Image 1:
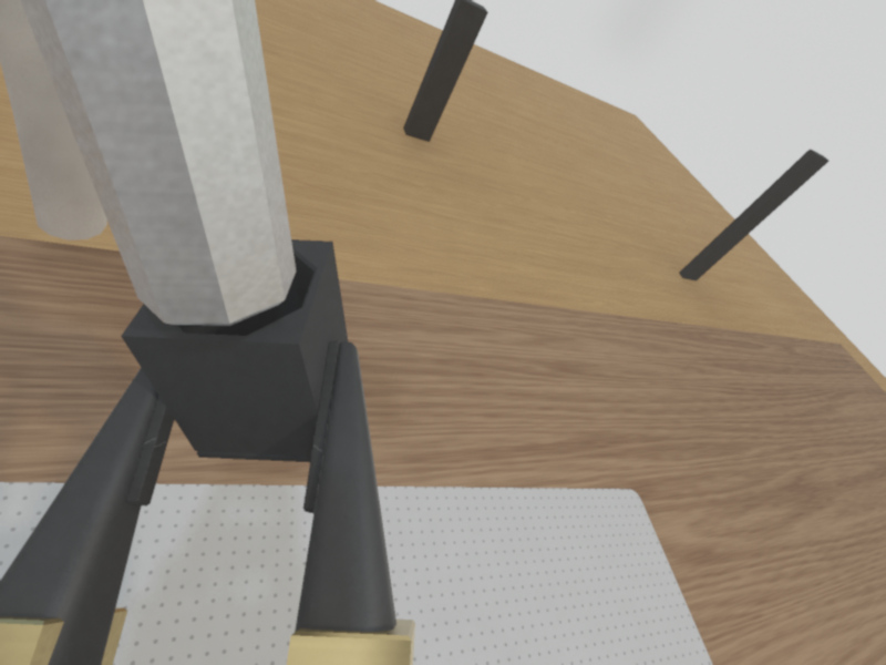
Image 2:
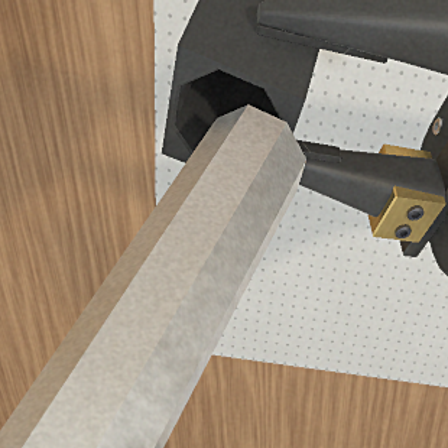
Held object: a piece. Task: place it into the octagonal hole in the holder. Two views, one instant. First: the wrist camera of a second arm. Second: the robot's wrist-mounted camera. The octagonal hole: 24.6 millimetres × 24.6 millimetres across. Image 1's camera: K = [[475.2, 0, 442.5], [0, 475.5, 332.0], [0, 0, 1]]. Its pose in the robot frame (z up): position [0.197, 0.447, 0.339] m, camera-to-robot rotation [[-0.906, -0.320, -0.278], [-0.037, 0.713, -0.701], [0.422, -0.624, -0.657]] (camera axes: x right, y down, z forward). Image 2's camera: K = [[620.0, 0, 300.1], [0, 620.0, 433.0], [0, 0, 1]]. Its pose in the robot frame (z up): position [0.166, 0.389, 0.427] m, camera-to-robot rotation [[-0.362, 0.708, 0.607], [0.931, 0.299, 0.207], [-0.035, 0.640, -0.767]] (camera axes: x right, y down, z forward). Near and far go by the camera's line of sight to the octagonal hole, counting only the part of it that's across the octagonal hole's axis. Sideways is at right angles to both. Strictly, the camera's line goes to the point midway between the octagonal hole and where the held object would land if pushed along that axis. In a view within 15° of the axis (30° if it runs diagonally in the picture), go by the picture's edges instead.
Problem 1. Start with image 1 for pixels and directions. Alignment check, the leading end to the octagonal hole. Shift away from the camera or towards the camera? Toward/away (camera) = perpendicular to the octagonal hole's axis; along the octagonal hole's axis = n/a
away

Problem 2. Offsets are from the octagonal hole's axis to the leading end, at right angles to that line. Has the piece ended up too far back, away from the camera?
No

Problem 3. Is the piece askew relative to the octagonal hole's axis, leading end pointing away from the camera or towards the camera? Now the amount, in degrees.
7° towards

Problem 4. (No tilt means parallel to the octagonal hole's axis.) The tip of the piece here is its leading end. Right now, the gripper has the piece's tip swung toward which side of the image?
Left

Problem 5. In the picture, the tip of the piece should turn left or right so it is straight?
right
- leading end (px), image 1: (223, 290)
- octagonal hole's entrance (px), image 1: (239, 283)
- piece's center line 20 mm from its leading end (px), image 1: (189, 162)
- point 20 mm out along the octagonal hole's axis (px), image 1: (203, 179)
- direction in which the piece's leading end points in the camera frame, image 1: [-0.05, 0.80, 0.60]
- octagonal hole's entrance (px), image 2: (228, 128)
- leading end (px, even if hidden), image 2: (259, 152)
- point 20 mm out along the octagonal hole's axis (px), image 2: (207, 187)
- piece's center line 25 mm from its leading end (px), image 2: (218, 222)
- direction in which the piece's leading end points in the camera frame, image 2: [0.31, -0.80, 0.50]
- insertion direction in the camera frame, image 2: [0.17, -0.86, 0.47]
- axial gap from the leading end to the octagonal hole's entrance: 5.6 mm
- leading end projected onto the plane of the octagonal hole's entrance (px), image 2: (264, 136)
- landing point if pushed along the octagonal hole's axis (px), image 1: (233, 315)

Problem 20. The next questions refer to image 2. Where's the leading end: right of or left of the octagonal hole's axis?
right

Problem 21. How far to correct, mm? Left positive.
8.3 mm
